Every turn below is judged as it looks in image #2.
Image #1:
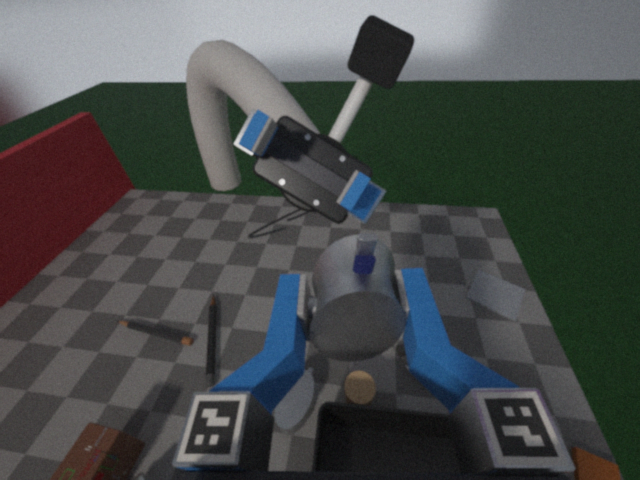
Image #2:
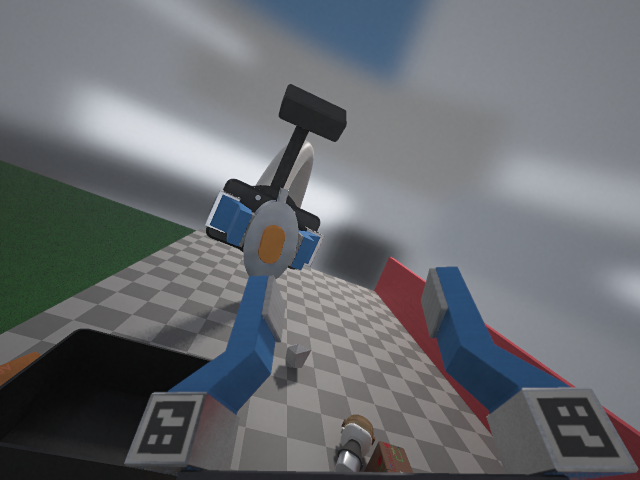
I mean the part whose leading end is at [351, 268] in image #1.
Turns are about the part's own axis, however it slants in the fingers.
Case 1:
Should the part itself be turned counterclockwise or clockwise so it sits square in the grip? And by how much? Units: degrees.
8° clockwise
